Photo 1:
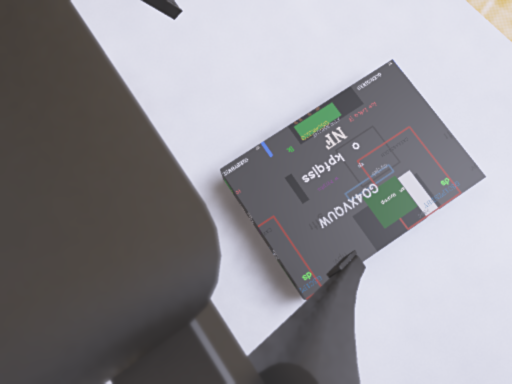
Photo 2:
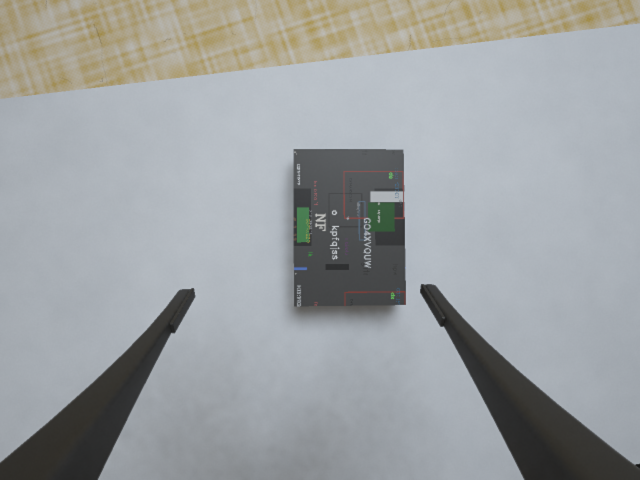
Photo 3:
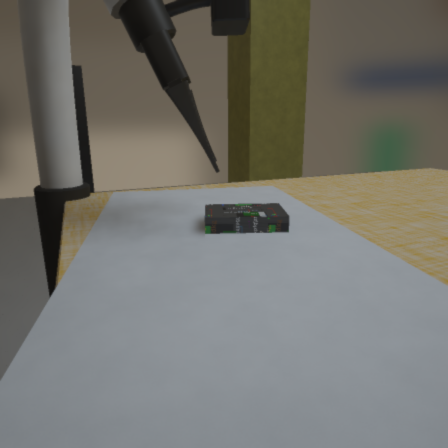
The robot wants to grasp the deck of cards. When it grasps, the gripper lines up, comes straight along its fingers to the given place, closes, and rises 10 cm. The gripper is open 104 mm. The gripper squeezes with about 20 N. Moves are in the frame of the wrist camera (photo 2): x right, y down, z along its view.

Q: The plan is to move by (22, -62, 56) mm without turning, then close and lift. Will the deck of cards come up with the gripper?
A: Yes.

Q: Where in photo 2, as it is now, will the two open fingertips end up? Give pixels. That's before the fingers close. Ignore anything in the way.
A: (264, 178) and (428, 177)

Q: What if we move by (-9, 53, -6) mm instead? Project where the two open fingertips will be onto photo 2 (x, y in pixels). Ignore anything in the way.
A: (168, 414) and (403, 406)
